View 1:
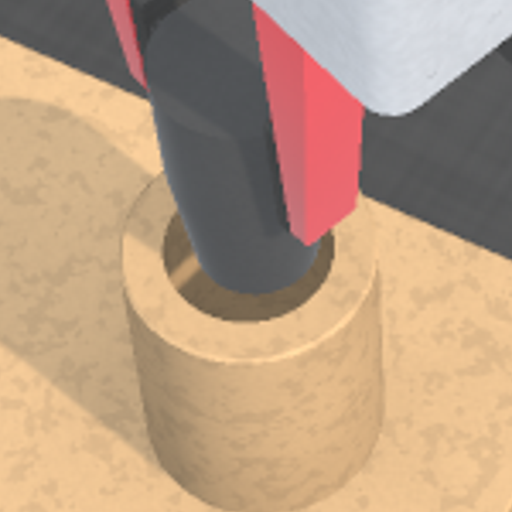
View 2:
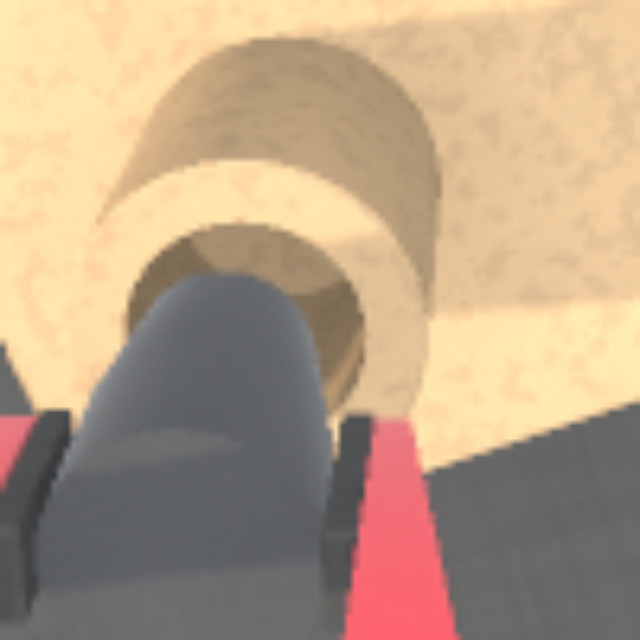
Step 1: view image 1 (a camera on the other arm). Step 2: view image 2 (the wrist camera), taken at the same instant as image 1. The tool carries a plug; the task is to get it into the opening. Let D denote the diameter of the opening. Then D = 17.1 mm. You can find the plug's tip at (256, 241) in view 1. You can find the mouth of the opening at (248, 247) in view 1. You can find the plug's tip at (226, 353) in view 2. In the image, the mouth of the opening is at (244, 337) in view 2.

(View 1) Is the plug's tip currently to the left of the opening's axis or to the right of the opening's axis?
right

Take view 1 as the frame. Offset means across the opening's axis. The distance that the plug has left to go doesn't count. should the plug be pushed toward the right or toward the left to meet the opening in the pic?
toward the left

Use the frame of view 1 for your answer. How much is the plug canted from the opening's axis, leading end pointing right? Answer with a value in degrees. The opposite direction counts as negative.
0

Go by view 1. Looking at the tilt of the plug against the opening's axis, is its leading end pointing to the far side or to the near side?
near side

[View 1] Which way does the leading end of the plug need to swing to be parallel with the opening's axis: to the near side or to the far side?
far side

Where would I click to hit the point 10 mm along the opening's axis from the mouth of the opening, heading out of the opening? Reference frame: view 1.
(243, 195)

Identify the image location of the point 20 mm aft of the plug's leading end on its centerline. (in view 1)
(245, 126)

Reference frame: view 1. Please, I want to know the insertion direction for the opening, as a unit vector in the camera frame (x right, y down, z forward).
[-0.03, 0.53, 0.85]

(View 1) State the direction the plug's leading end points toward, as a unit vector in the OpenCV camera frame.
[-0.03, 0.55, 0.83]

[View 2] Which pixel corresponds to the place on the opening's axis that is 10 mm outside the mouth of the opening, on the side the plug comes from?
(229, 394)

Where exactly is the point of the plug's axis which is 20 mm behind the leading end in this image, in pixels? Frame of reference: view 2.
(198, 482)

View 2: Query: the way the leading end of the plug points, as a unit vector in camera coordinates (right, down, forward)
[0.01, -0.46, 0.89]

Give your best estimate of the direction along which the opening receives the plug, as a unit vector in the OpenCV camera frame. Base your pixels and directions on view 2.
[0.04, -0.45, 0.89]

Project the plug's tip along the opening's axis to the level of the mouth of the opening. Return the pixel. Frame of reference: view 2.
(229, 341)

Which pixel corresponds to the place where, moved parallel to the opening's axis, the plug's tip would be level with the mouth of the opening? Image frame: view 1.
(258, 252)
